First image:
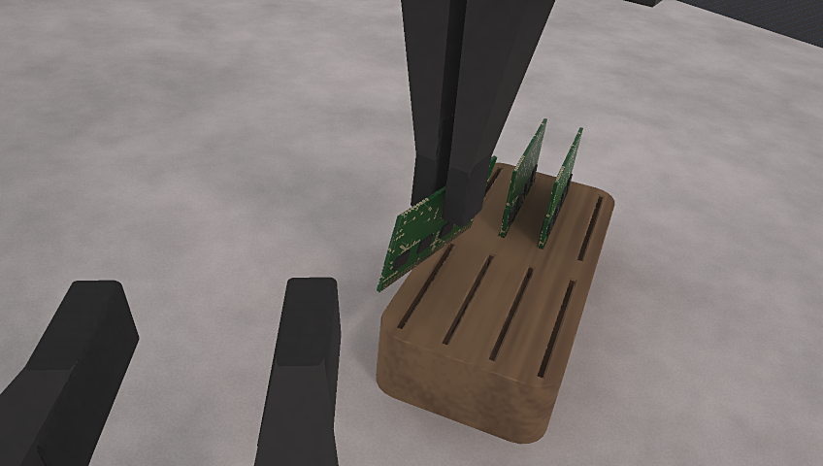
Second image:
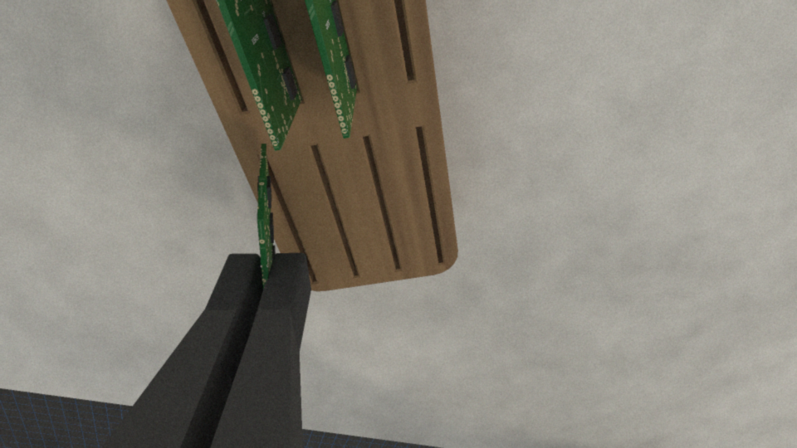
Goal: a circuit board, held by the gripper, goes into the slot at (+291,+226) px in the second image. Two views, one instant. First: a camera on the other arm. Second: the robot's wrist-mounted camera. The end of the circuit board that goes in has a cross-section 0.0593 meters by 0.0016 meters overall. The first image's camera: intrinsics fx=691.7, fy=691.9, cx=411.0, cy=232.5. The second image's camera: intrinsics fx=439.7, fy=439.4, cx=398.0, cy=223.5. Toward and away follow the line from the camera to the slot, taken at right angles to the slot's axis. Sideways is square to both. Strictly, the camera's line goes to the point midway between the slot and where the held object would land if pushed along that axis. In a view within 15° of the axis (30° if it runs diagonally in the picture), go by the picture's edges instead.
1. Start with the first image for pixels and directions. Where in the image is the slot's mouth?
(428, 281)
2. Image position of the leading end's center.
(426, 256)
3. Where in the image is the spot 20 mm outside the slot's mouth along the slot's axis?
(433, 240)
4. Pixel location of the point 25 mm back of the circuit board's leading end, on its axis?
(442, 211)
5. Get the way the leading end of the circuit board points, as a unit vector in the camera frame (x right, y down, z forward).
[-0.22, 0.71, 0.67]
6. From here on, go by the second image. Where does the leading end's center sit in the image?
(269, 218)
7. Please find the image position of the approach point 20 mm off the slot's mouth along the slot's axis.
(281, 261)
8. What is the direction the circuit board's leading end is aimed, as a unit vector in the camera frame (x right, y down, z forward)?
[-0.21, -0.63, 0.75]
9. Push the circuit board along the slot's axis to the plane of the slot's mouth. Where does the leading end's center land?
(272, 210)
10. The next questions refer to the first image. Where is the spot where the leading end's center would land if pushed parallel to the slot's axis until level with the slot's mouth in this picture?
(425, 266)
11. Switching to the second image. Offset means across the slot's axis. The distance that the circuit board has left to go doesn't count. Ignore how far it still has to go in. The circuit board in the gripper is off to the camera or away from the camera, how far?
To the camera, 4 mm.
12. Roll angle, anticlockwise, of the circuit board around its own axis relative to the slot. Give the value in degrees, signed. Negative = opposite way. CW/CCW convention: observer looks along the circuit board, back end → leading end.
-17
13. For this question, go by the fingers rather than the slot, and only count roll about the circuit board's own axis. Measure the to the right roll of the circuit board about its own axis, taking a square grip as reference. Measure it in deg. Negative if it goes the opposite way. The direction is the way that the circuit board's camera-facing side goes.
+7
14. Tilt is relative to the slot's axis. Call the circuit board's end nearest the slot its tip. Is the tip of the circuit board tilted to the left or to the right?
The tip is tilted to the left.
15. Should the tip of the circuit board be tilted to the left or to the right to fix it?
The tip should be tilted to the right.
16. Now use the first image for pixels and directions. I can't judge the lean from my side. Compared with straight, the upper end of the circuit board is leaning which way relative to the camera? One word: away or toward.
toward
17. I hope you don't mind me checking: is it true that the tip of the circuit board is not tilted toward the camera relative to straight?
Yes
